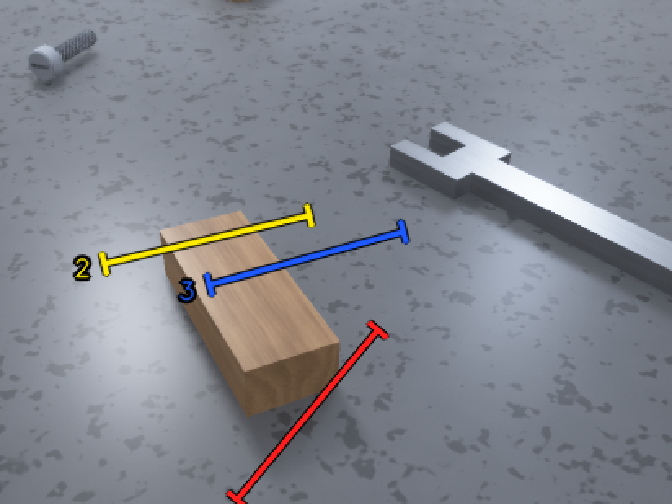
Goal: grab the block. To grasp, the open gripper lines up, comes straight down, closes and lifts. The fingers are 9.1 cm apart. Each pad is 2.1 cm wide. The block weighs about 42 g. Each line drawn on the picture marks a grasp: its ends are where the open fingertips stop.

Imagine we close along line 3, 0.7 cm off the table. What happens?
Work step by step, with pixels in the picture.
Open fingertips: (209, 284) and (403, 231)
Way in: a finger hits the block at (211, 269).
Answer: A finger hits the block on the way in.
